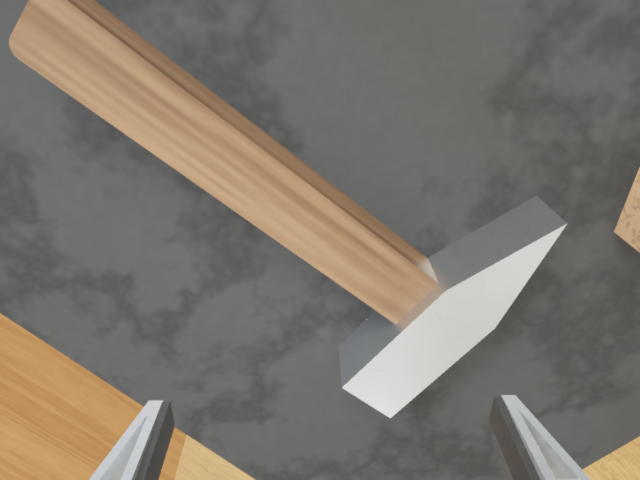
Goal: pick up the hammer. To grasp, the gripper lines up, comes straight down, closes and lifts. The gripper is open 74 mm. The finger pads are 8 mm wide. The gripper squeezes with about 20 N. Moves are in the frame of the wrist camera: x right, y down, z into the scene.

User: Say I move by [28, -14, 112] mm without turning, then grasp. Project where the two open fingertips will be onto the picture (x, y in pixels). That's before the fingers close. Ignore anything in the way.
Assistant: [307, 297] and [470, 295]

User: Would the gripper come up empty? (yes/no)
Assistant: yes

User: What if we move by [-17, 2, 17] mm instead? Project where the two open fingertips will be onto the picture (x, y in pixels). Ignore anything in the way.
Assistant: [126, 397] and [405, 393]

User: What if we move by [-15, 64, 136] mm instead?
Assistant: [220, 449] and [369, 447]
